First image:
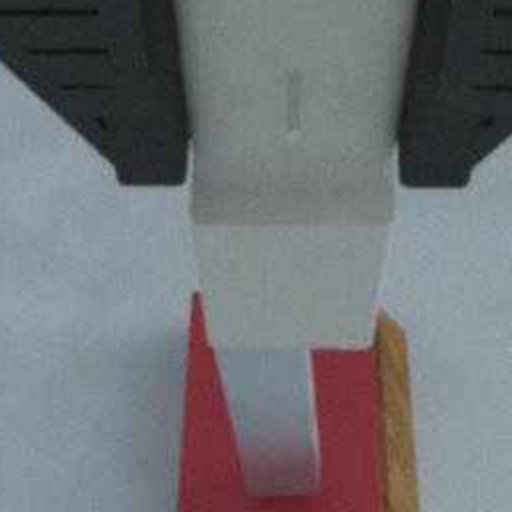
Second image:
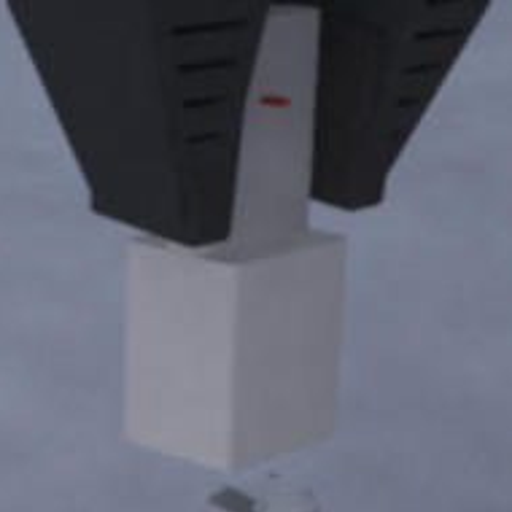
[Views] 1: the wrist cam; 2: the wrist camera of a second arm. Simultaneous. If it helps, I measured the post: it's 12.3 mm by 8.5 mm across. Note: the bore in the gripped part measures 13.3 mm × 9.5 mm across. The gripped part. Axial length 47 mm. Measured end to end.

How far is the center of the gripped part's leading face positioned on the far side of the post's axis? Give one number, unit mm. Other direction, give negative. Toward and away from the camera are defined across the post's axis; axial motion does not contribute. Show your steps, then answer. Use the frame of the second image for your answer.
The second image: leading end at [229, 437], post at [267, 488]
The first image: leading end at [290, 292], post at [257, 305]
Let g be the gap along the axis, d the offset away from the second image's camera, and s the offset to the right in the second image
s ≈ -5.5 mm
In the second image it looks 4.8 mm out along the axis: 0.93 g + 0.36 d = 4.8
In the first image it looks 4.3 mm across the axis (right is positive): -0.89 d - 0.46 s = 4.3
Solving: g = 5.9 mm, d = -2.0 mm
=> -2.0

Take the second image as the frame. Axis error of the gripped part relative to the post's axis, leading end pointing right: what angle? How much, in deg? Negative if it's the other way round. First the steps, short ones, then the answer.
Leading end at [229, 437]
30 mm back along its center line: [240, 174]
If it were straight, that would be at [282, 179]
The difference has a component of 42.6 px left
At about 9.23 px/mm, that's 42.6 / 9.23 = 4.6 mm
Its tail end leans asin(4.6 / 30) = 9° that way, so its leading end points right
=> +9

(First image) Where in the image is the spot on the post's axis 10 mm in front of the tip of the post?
[248, 250]

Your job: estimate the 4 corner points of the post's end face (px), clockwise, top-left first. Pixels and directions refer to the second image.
[216, 485], [272, 470], [317, 491], [261, 507]

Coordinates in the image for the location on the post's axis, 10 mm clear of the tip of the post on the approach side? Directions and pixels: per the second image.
[284, 408]

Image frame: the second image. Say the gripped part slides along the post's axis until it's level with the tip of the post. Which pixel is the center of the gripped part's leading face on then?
[220, 484]

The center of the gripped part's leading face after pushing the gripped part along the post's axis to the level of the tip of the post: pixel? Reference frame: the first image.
[293, 323]
